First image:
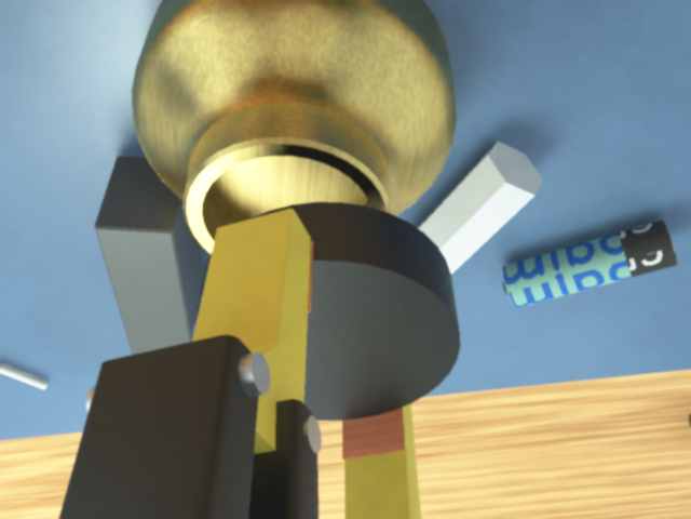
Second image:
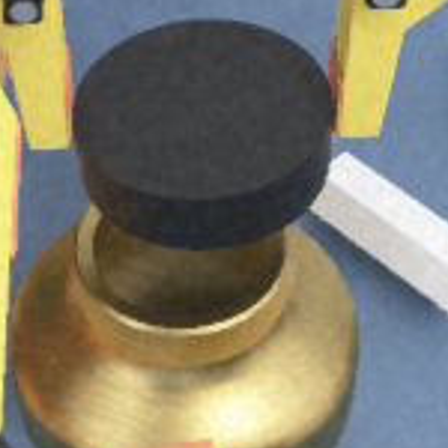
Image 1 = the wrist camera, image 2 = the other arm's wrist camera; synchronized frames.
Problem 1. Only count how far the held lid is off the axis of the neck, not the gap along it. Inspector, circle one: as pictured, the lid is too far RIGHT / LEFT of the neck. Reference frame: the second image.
Right

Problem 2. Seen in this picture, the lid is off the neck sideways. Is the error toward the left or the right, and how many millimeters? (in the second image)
Toward the right, 4.9 mm

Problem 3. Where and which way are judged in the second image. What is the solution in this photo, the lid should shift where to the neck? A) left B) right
A

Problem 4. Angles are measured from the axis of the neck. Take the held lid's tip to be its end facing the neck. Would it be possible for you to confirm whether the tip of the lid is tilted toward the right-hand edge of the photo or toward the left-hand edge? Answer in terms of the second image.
It is tilted toward the right-hand edge.

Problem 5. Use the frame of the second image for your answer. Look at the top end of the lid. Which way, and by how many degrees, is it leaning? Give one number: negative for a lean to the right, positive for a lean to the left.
+3°

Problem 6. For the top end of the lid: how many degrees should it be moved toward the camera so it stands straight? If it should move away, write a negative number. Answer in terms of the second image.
+2°

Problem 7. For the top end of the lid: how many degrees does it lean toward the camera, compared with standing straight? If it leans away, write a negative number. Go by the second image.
-2°

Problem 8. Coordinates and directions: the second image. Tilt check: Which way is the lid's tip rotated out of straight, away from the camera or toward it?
The tip is rotated 2° toward the camera.

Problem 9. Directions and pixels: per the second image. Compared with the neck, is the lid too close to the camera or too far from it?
Too far

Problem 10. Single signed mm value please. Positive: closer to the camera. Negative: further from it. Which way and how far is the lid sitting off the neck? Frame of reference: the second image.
-7.9

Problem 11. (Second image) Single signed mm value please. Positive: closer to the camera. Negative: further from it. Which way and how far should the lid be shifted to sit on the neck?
7.9
